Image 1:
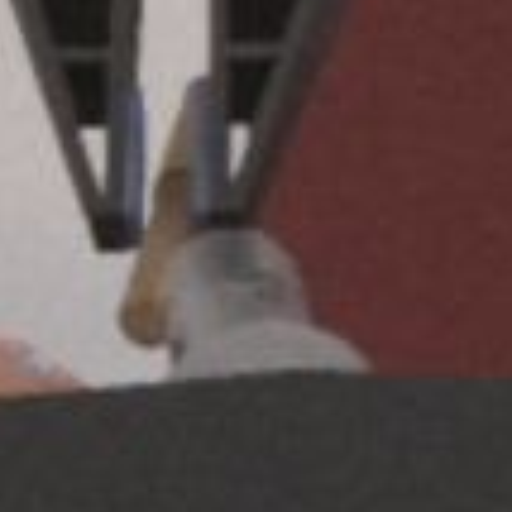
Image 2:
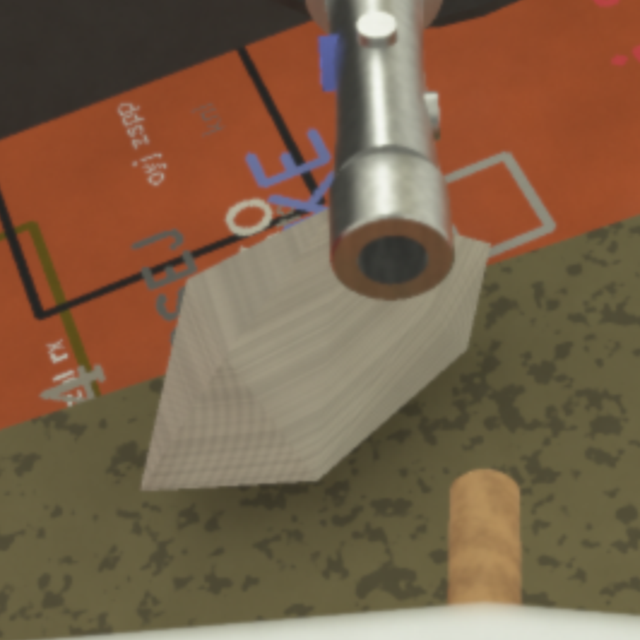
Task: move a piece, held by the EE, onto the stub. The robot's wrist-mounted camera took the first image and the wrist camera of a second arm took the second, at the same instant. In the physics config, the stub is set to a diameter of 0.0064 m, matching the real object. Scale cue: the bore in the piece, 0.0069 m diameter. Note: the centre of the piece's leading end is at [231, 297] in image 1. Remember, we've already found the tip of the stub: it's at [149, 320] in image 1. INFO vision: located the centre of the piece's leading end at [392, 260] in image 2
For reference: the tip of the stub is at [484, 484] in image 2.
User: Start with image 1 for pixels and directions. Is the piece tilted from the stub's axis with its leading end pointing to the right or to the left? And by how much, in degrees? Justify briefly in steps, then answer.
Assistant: Leading end at [231, 297]
20 mm back along its center line: [247, 355]
If it were straight, that would be at [224, 367]
The difference has a component of 20.1 px to the right
At about 13.4 px/mm, that's 20.1 / 13.4 = 1.5 mm
Its tail end leans asin(1.5 / 20) = 4° that way, so its leading end points to the left
=> 4° left
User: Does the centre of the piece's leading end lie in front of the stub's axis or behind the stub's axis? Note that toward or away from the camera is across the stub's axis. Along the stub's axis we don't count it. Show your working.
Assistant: Image 1: leading end at [231, 297], stub at [149, 320]
Image 2: leading end at [392, 260], stub at [484, 484]
Let g be the gap along the axis, d the offset away from image 1's camera, and s the offset to the right in image 1
s ≈ 7.0 mm
In image 1 it looks -3.7 mm out along the axis: 0.29 g + 0.96 d - 0.07 s = -3.7
In image 2 it looks 21.9 mm out along the axis: 0.79 g - 0.6 d - 0.13 s = 21.9
Solving: g = 21.4 mm, d = -9.8 mm
=> In front
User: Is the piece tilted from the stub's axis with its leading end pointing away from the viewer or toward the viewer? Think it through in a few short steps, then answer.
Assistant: Leading end at [231, 297]
20 mm back along its center line: [247, 355]
If it were straight, that would be at [224, 367]
The difference has a component of 15.4 px toward the viewer
At about 12.65 px/mm, that's 15.4 / 12.65 = 1.2 mm
Its tail end leans asin(1.2 / 20) = 3° that way, so its leading end points away from the viewer
=> Away
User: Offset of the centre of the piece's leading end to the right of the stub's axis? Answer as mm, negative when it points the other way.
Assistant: 7.0
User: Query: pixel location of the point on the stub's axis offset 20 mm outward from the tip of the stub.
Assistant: [133, 383]
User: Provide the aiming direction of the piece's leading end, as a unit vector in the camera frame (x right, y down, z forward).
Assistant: [-0.14, 0.00, 0.99]
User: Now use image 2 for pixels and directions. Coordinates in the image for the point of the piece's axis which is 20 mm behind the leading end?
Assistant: [383, 122]
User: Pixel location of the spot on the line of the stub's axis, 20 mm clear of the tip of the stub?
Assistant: [484, 328]
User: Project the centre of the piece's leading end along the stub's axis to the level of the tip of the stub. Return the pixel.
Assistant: [383, 428]
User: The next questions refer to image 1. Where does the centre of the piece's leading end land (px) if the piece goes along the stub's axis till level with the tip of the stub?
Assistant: [237, 239]
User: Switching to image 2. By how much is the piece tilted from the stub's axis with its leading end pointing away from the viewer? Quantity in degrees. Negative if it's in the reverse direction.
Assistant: 2
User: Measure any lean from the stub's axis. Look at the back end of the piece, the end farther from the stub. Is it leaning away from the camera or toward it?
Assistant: Toward it
